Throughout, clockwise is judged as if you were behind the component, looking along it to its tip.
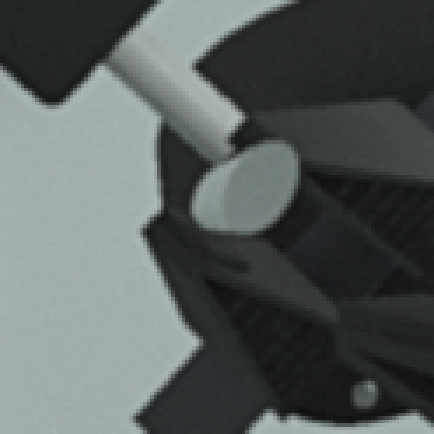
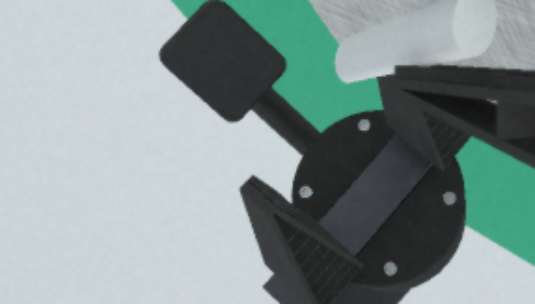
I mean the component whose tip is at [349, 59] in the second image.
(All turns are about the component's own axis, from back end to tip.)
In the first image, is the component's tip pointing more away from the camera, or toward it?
Toward
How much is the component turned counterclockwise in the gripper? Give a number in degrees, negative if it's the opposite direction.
-11
